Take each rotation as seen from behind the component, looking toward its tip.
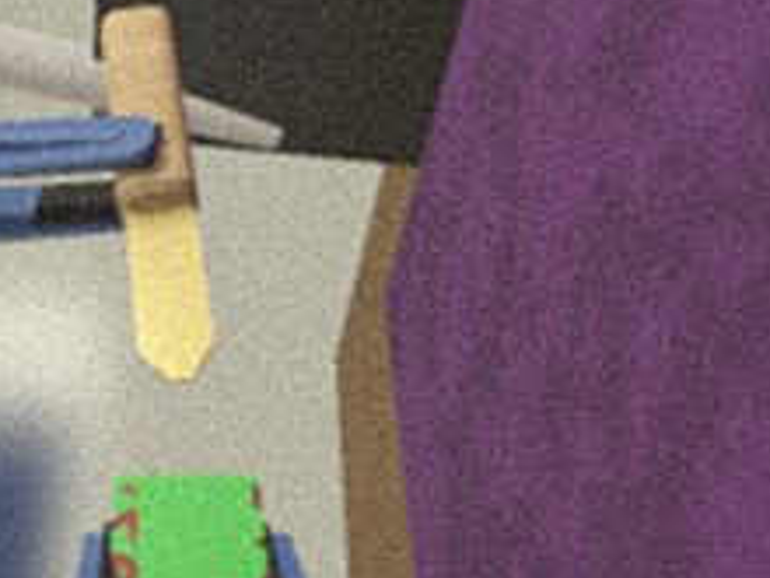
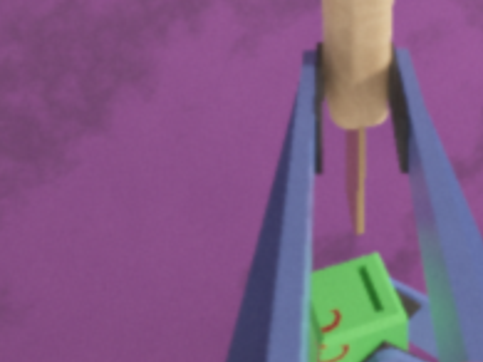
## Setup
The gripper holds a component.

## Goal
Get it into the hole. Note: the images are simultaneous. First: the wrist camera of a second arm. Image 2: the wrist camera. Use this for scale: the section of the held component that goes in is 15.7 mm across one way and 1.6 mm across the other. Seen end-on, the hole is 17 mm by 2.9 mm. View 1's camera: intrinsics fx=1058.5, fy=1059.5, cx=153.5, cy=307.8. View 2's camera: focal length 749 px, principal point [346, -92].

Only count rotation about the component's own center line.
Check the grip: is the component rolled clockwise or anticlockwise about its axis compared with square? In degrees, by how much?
anticlockwise, 12°
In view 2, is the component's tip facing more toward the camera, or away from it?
away
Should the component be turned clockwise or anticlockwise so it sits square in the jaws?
clockwise
